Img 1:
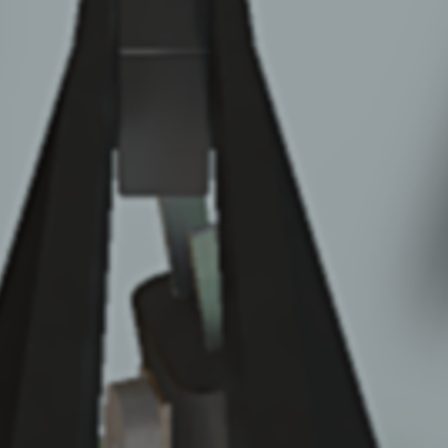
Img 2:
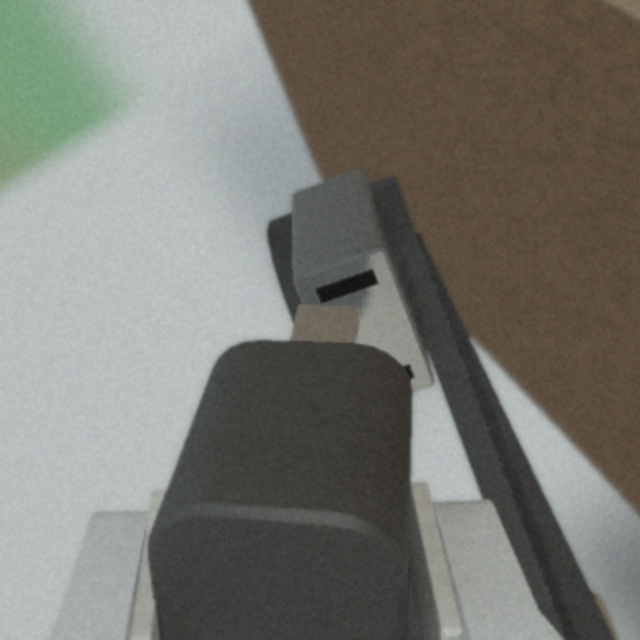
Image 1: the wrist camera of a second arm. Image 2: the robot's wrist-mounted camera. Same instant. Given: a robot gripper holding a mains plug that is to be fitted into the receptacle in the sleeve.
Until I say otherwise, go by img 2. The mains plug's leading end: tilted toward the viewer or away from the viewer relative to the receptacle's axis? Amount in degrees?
1 degree toward

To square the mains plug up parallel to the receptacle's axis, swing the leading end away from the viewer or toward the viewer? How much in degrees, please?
1 degree away

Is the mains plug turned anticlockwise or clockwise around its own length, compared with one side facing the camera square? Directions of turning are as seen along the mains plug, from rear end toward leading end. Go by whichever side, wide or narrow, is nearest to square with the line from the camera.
Anticlockwise

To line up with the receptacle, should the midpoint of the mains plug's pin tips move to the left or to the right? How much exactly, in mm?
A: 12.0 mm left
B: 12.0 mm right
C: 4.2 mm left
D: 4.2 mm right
D

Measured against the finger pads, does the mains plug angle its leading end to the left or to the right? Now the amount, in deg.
9 degrees right

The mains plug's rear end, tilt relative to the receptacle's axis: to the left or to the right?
Left

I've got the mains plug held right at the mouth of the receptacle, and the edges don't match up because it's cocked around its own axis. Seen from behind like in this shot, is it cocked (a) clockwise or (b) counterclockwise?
a

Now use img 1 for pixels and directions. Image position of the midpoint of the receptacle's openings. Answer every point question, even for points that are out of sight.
(163, 160)

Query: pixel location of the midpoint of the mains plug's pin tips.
(195, 200)

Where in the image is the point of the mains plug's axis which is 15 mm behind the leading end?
(210, 300)

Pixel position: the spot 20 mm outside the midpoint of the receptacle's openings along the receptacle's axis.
(163, 299)

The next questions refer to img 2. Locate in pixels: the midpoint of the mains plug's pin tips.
(330, 362)

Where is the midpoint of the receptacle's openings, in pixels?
(365, 334)

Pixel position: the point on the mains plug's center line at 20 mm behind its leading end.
(309, 482)

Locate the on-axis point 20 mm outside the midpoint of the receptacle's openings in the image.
(383, 435)

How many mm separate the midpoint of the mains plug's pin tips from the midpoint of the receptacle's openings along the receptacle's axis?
6.6 mm

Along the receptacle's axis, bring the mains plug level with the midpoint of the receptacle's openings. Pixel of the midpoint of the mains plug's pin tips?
(327, 333)

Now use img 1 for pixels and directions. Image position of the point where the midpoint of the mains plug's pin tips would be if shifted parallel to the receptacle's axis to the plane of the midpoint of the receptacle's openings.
(195, 154)

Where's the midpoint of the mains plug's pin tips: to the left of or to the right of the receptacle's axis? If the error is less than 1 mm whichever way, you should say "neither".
Right

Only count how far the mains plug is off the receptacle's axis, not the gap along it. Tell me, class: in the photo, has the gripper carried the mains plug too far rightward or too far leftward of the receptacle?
It has carried it too far rightward.
